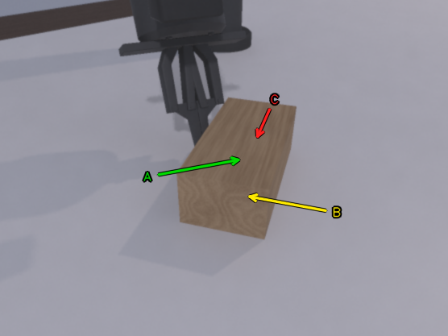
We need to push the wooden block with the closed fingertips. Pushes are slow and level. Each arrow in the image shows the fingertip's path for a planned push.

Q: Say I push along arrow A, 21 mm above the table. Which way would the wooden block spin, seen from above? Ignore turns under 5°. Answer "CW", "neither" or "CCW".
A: CCW
